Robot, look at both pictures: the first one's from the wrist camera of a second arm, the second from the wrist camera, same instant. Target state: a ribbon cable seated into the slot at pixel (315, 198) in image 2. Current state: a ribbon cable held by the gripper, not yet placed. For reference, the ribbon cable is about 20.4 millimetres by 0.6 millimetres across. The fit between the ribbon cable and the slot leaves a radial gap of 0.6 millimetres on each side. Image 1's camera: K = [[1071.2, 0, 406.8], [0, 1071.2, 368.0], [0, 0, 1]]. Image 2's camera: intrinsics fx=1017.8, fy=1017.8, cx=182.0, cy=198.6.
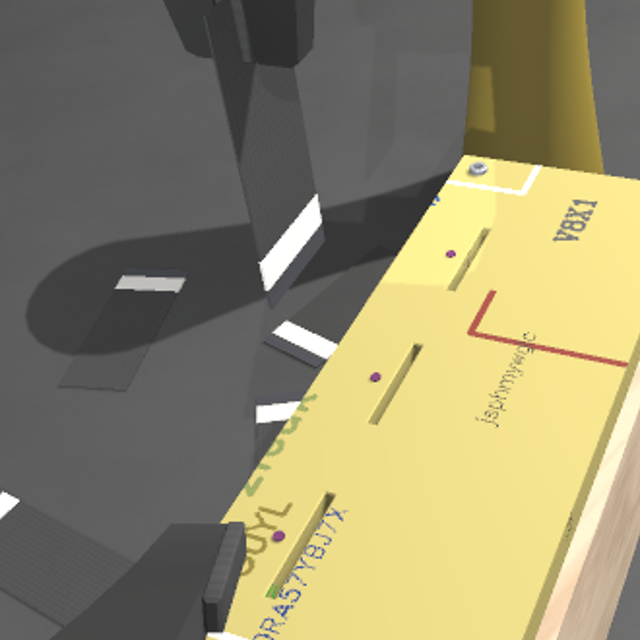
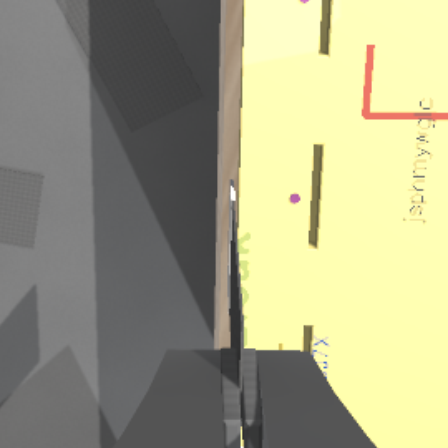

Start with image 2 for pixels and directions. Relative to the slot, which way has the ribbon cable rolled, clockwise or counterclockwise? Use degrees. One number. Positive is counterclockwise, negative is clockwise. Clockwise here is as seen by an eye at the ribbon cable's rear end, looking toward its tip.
0

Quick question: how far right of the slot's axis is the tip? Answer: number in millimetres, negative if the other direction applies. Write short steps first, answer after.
Tip at (230, 234), slot at (315, 198)
Gap along the axis ≈ 20.7 mm
Pushed straight in, it lands at (227, 191)
Its miss has a component of 85.5 px left
Scale that way ≈ 5.23 px/mm
Offset = 85.5 / 5.23 = 16.3 mm
So: -16.3

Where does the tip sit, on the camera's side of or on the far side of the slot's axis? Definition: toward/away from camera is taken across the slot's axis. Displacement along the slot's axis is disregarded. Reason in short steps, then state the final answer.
Image 2: tip at (230, 234), slot at (315, 198)
Image 1: tip at (298, 273), slot at (395, 382)
Let g be the gap along the axis, d the offset away from image 2's camera, and s the offset to the right in image 2
s ≈ -16.4 mm
In image 2 it looks 2.0 mm out along the axis: 0.38 g + 0.92 d + 0.1 s = 2.0
In image 1 it looks 21.3 mm out along the axis: 0.72 g - 0.66 d - 0.21 s = 21.3
Solving: g = 20.6 mm, d = -4.6 mm
So: camera's side
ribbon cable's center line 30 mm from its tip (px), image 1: (268, 122)
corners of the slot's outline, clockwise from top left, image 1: (413, 343), (421, 345), (376, 424), (367, 421)
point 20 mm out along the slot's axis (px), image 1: (383, 298)
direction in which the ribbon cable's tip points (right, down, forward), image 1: [0.09, 0.73, 0.68]
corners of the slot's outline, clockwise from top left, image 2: (313, 145), (323, 145), (317, 249), (308, 249)
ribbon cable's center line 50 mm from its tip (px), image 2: (239, 387)
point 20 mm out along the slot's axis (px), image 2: (327, 240)
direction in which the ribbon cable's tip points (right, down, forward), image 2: [0.02, -0.36, 0.93]
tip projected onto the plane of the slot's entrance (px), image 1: (316, 359)

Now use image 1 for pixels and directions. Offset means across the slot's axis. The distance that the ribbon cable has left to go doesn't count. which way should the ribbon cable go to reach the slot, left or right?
right
